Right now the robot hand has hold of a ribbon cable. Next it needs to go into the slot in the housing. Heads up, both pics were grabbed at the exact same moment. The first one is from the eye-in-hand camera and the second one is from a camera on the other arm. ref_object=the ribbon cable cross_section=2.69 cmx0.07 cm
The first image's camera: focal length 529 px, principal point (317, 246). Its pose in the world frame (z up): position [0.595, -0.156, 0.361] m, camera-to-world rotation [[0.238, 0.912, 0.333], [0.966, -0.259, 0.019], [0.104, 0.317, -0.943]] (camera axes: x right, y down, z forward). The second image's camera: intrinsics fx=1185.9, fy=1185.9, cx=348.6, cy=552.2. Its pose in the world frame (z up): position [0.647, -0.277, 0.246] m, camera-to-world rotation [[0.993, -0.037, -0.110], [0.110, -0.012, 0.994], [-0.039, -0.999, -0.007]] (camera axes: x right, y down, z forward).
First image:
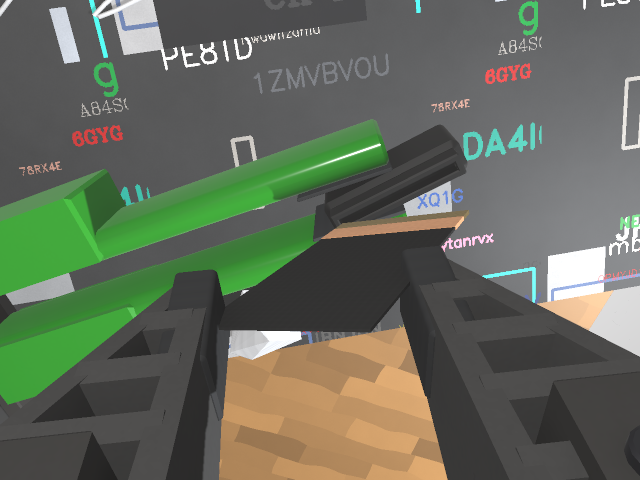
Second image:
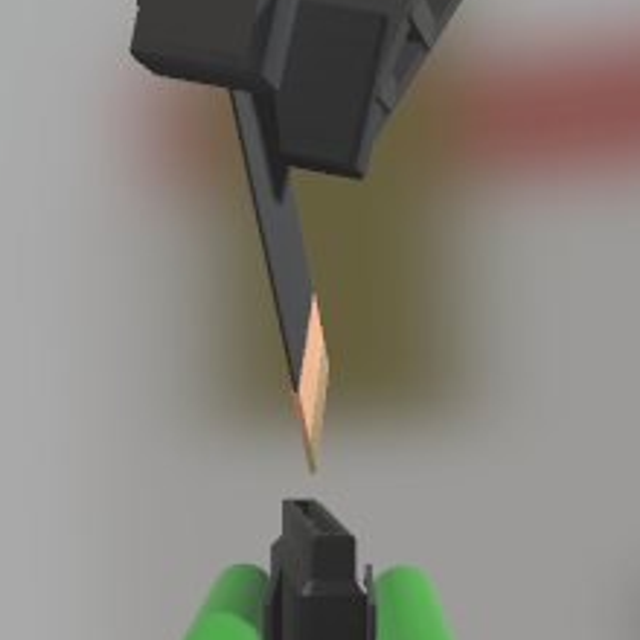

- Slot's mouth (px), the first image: (397, 196)
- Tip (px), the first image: (401, 218)
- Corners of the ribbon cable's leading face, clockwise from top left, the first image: (344, 223), (466, 210), (467, 213), (345, 226)
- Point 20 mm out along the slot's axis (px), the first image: (408, 231)
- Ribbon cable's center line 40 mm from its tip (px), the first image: (304, 303)
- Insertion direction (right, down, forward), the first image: [0.03, -0.42, 0.91]
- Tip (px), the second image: (320, 416)
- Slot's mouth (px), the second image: (315, 515)
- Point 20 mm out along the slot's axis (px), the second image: (317, 348)
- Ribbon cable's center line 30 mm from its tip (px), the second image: (268, 165)
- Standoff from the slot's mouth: 12.0 mm
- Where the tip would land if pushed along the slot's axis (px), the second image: (319, 515)
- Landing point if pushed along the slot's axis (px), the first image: (395, 198)
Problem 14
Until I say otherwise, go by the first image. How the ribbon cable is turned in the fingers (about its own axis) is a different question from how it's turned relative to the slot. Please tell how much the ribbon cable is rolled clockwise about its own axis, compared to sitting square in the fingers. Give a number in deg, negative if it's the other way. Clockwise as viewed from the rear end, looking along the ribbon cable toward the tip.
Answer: -9
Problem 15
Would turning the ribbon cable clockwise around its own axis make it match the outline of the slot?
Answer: No
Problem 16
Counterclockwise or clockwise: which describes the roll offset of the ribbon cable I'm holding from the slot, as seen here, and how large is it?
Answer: Clockwise, 13°.
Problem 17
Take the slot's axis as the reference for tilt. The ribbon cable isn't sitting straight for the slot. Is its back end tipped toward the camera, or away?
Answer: Toward
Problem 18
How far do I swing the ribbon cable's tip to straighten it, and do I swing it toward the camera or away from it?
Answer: 11°, toward the camera
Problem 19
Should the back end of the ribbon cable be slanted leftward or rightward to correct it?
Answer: It should be slanted rightward.
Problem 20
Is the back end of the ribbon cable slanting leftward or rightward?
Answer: It slants leftward.
